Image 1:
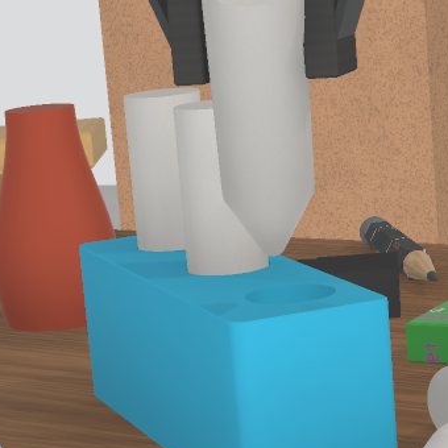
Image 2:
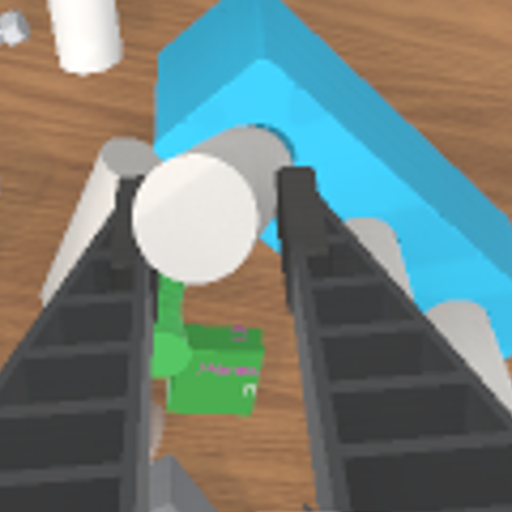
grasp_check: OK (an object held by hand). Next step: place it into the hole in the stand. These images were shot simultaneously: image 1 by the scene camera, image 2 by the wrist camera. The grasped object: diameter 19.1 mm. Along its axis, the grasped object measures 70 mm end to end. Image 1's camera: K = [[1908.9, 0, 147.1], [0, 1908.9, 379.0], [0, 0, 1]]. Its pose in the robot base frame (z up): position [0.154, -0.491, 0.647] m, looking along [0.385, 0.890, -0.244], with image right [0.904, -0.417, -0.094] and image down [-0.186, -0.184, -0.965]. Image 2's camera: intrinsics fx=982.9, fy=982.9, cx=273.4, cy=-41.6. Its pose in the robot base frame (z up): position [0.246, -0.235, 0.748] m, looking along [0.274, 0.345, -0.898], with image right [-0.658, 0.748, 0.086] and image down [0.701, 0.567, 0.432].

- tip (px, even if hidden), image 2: (257, 163)
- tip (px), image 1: (273, 248)
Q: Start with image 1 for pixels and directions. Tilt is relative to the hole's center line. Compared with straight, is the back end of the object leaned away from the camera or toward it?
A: Toward the camera
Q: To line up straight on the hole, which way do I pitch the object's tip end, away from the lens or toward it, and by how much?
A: Toward the lens, 32.8°
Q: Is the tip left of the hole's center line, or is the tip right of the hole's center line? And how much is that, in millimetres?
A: left, 3 mm
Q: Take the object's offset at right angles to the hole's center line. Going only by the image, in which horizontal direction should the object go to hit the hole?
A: Rightward
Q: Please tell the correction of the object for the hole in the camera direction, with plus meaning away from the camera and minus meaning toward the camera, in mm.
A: +7 mm
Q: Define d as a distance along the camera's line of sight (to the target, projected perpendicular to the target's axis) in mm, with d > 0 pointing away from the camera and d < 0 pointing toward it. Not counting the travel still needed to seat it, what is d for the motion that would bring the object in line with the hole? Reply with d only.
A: 7
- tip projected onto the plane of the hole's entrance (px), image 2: (254, 131)
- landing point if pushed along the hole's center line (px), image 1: (277, 301)
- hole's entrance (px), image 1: (290, 293)
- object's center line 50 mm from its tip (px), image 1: (257, 59)
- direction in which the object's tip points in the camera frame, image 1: [0.11, 0.68, 0.73]
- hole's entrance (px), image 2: (254, 159)
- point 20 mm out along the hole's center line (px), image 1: (283, 202)
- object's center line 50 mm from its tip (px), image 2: (217, 198)
